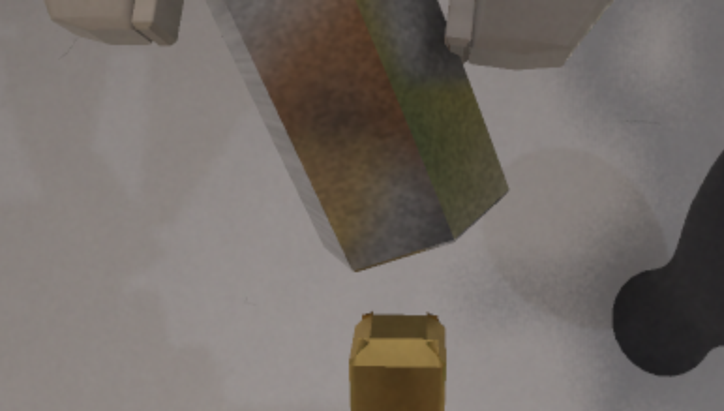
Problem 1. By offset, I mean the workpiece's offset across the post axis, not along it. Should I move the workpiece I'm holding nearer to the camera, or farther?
I should move it nearer.
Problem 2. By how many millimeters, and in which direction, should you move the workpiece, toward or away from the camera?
3.3 mm toward the camera
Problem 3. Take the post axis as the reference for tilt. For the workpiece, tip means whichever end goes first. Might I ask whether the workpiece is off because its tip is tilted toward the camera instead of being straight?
No
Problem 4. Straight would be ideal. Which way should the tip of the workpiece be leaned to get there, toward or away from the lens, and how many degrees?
Toward the lens, 2°
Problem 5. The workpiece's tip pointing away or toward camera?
away
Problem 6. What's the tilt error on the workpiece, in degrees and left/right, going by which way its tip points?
22° right
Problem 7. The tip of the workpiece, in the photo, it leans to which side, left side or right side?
right
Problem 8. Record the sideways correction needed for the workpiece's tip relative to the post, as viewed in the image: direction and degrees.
Left, 22°
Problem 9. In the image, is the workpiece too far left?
No
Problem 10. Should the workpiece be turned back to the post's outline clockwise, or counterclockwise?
clockwise
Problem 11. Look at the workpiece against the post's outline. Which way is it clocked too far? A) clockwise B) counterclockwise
B
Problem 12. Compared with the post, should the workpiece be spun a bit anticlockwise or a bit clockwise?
clockwise
